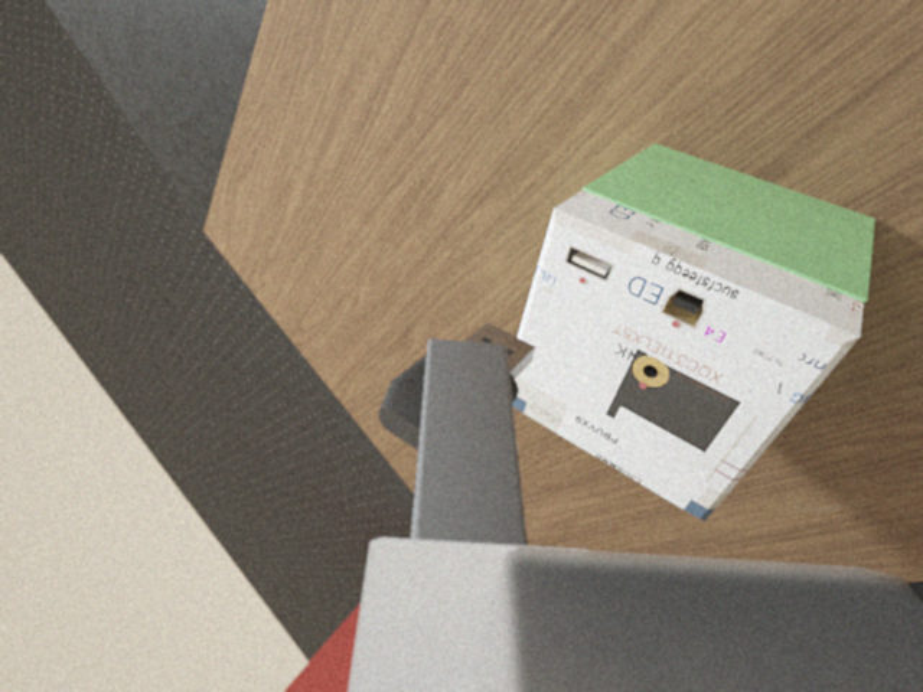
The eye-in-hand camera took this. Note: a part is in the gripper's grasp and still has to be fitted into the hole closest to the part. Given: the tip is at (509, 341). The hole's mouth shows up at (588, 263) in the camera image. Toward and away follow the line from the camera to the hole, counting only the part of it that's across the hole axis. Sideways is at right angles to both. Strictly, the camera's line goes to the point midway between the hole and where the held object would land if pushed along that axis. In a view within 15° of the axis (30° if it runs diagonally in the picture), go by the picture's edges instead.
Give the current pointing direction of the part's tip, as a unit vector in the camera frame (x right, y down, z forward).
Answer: [0.57, -0.46, 0.68]
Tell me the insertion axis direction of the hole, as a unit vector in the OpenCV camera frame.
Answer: [0.57, -0.46, 0.68]
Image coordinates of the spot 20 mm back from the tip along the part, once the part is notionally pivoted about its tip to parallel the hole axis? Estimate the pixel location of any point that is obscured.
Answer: (454, 391)
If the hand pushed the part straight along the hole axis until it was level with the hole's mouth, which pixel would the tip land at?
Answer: (591, 268)
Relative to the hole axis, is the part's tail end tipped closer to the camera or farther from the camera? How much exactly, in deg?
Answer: 0°
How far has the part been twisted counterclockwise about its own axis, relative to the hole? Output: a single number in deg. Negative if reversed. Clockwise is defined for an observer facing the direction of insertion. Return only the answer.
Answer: 3
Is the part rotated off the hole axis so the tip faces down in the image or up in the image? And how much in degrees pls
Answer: 0°
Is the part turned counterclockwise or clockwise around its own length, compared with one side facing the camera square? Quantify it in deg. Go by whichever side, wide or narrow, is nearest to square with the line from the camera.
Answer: 28° counterclockwise
